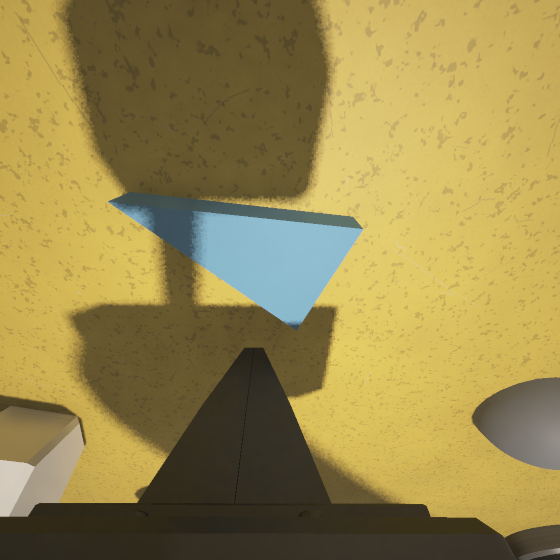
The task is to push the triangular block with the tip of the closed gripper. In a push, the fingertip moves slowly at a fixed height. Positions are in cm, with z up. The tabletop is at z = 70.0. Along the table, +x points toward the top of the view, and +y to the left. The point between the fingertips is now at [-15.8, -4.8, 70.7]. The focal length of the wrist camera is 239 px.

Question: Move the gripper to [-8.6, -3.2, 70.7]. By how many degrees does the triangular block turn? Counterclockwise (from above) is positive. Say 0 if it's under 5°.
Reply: -29

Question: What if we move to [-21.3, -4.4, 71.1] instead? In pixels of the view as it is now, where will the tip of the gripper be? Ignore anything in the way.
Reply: [252, 425]

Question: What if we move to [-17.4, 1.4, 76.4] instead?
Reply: [16, 554]
